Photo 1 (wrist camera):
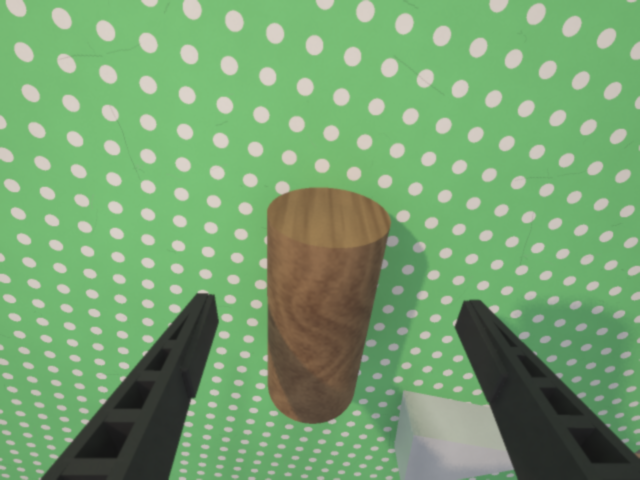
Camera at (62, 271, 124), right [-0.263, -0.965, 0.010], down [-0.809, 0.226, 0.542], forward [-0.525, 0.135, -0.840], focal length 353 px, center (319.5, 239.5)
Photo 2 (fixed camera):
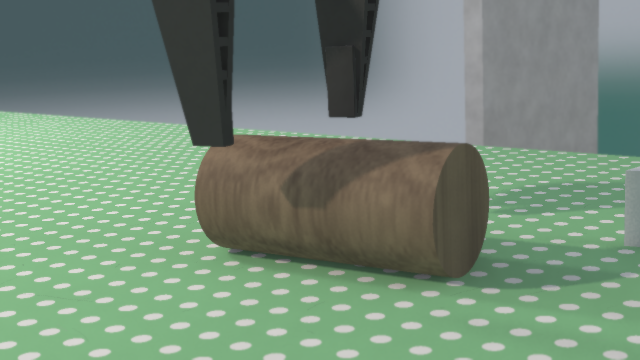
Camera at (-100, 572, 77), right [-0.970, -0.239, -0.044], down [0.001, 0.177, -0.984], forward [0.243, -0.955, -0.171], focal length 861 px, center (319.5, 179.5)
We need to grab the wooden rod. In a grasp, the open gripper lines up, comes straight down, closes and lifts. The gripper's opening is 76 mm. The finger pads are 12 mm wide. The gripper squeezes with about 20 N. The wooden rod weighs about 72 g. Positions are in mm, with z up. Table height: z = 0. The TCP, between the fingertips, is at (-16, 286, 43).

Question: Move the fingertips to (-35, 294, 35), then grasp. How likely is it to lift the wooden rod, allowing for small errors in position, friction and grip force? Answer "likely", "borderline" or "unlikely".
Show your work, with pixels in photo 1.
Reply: Open fingertips: (222, 334) and (429, 339)
Their height above the table: 35 mm
Way in: clear.
The fingers overlap it by 6 mm from their tips.
They meet a corner or a slope.
That's too steep for friction to hold.
Answer: unlikely

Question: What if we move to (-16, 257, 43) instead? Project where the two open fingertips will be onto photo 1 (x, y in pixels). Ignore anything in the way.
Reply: (304, 288) and (551, 294)
